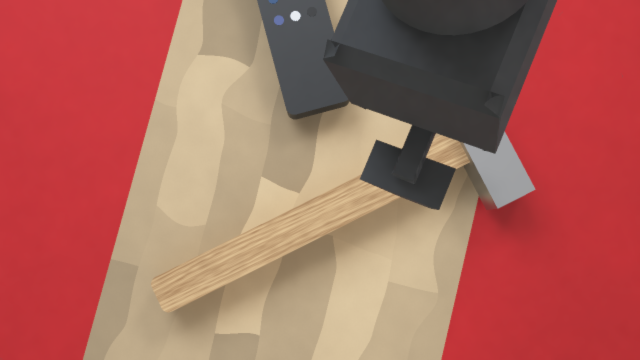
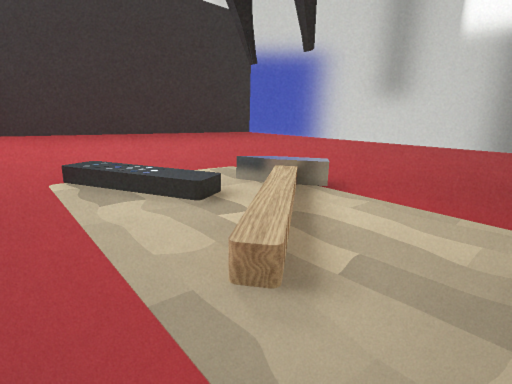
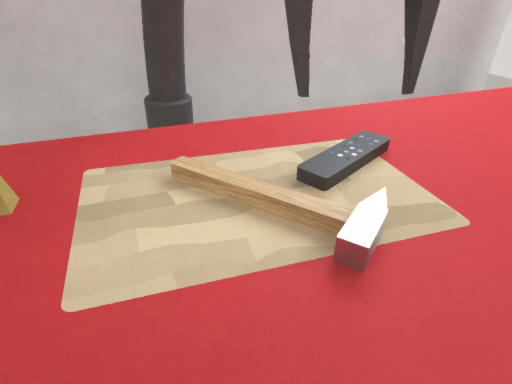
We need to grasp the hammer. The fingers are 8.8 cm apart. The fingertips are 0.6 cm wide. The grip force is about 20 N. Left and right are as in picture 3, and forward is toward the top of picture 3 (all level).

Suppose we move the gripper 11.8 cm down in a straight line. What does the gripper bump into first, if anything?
The hammer
